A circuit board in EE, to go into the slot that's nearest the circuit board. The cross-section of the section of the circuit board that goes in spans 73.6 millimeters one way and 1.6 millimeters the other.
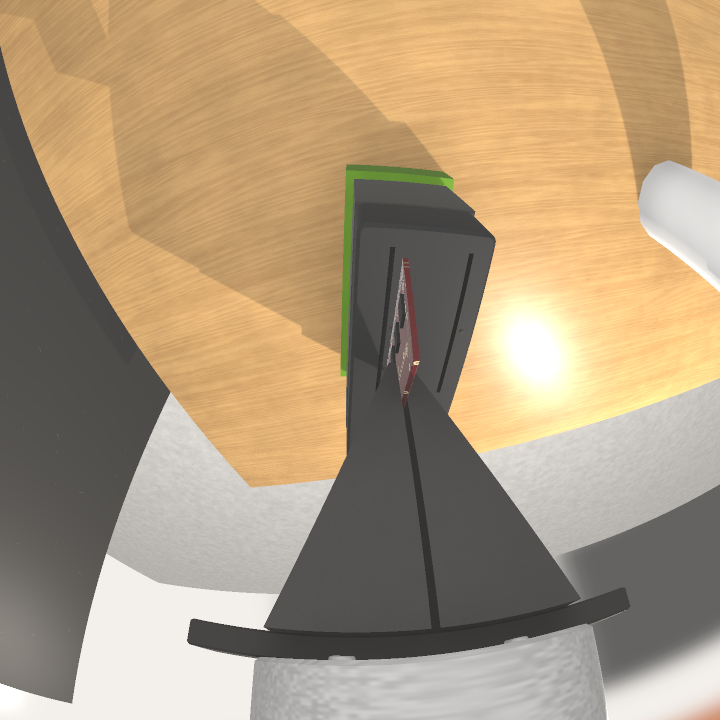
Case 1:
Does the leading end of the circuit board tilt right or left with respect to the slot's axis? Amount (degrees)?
Right, 4.5 degrees

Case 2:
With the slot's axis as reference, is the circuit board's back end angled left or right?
Left

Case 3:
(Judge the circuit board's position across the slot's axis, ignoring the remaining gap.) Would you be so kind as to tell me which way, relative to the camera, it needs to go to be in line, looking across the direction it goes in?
Away from the camera

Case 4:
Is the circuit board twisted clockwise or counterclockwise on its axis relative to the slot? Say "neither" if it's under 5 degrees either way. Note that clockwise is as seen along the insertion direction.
neither

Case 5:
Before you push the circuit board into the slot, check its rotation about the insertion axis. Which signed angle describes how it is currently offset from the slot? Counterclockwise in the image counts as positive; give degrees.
+2.5°

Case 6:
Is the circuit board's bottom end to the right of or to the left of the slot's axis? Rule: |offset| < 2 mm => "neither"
Right

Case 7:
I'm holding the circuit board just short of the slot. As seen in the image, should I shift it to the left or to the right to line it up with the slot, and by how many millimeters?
To the left, 4.0 mm

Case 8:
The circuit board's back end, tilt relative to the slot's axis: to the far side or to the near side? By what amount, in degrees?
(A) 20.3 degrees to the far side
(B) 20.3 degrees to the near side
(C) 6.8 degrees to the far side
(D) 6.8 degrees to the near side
A

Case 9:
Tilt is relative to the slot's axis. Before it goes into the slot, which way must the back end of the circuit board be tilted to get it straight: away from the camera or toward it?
The back end must be tilted 20.3° toward the camera.
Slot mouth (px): (384, 328)
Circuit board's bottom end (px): (394, 328)
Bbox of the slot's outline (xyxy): [375, 249, 395, 389]
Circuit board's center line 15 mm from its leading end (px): (396, 363)
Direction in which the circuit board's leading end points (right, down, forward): [0.00, -0.87, 0.49]
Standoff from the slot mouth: 14.1 mm
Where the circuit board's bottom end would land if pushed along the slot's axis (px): (390, 309)
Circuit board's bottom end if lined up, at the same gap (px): (386, 349)
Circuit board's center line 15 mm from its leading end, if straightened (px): (398, 353)
